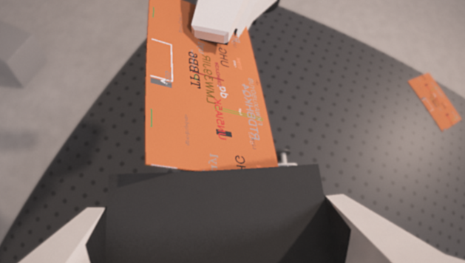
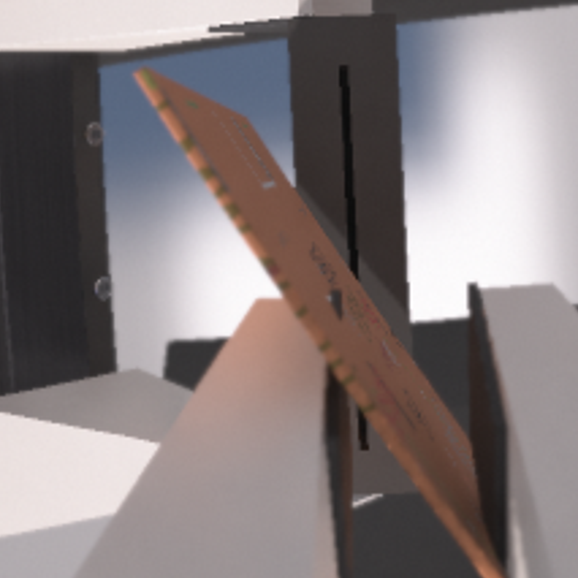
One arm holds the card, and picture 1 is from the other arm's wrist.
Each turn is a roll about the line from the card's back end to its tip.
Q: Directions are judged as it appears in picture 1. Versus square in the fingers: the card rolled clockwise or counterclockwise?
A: Clockwise
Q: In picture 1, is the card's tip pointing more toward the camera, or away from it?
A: Toward
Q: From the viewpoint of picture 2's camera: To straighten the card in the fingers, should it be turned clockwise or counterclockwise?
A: Clockwise
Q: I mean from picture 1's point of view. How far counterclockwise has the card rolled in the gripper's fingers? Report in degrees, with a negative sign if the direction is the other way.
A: -31
